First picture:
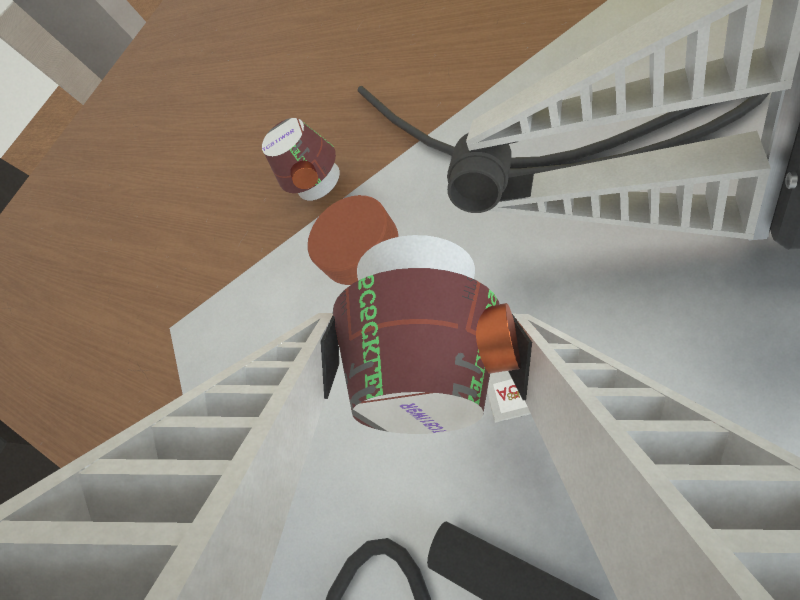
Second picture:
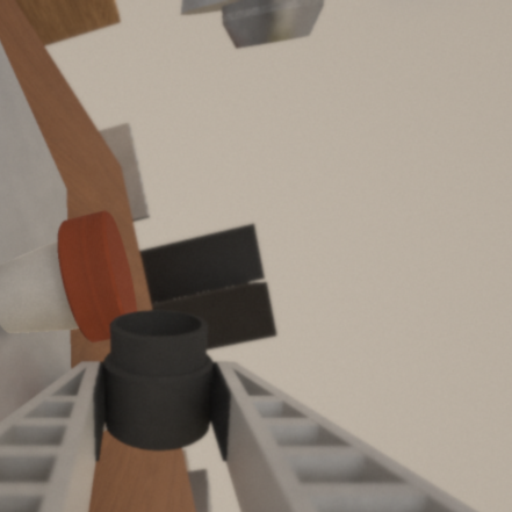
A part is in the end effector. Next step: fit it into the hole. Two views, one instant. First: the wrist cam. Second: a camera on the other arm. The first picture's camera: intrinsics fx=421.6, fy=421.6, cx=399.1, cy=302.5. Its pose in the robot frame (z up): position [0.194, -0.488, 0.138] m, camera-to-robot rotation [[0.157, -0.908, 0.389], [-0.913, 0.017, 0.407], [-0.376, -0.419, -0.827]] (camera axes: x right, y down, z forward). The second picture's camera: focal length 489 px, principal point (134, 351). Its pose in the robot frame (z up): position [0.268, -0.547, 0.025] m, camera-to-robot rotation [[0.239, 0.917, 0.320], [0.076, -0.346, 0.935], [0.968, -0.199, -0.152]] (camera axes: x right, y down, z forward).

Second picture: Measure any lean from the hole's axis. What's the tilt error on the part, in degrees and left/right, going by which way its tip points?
7° right
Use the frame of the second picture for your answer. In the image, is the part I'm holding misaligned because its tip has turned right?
Yes
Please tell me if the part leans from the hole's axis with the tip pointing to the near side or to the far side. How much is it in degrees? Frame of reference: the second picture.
12° to the far side
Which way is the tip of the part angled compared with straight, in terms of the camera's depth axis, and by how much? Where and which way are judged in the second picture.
Away from the camera, 12°
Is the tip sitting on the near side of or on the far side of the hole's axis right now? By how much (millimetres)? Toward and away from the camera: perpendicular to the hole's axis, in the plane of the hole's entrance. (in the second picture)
6.5 mm to the far side
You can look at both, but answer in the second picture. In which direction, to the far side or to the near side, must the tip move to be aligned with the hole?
Near side
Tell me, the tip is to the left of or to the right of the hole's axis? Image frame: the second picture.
Right
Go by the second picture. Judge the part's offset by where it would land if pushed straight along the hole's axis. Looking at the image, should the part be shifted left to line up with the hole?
Yes
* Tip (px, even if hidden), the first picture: (415, 255)
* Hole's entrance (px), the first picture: (474, 192)
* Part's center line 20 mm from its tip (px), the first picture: (416, 317)
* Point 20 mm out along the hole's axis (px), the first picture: (465, 229)
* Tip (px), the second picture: (272, 42)
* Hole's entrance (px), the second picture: (158, 322)
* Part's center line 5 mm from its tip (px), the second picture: (271, 8)
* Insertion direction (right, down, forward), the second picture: [0.00, 0.94, 0.35]
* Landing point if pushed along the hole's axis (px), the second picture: (249, 317)
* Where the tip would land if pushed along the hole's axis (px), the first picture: (447, 149)
